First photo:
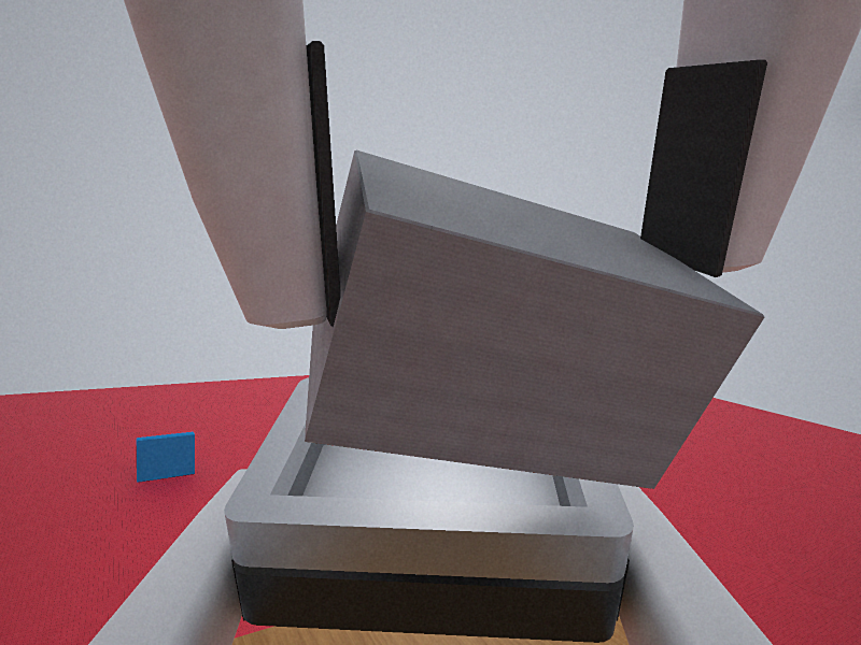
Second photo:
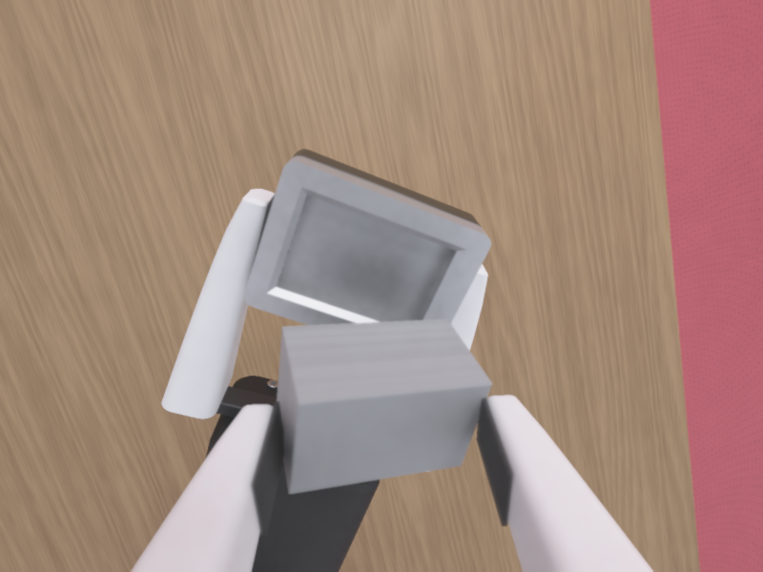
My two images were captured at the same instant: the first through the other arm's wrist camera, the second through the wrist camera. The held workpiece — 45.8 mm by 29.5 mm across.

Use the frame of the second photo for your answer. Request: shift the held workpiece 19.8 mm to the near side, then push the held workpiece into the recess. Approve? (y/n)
No. Tilt the held workpiece's rear end 16° left and 8° to the near side, pivoting on its leading end. Twist it 13° clockwise, as seen from its rear end. Then make that move, and push it straight in.

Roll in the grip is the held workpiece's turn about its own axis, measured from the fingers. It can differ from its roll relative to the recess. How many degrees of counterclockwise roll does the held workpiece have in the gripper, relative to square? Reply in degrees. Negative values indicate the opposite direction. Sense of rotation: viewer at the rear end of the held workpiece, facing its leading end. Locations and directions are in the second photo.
-11

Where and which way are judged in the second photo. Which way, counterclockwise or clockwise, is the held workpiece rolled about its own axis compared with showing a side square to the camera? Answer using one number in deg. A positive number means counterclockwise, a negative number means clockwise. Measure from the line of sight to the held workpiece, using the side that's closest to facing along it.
-24
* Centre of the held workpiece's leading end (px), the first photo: [468, 396]
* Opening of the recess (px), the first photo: [432, 438]
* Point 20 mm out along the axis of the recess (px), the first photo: [432, 343]
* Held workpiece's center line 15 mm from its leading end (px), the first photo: [506, 305]
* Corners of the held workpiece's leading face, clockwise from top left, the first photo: [313, 318], [567, 369], [653, 490], [303, 443]
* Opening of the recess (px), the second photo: [365, 271]
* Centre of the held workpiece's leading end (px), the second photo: [361, 364]
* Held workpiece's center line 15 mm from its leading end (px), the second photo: [377, 403]
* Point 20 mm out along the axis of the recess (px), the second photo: [364, 301]
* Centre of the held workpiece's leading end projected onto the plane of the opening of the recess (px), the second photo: [362, 328]
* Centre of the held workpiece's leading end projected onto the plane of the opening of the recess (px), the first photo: [465, 508]

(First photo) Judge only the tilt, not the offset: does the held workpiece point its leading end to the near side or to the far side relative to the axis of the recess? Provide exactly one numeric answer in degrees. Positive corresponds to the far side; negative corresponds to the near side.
+2

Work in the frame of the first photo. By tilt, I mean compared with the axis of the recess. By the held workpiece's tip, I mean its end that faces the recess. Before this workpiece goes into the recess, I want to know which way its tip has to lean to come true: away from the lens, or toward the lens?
Toward the lens
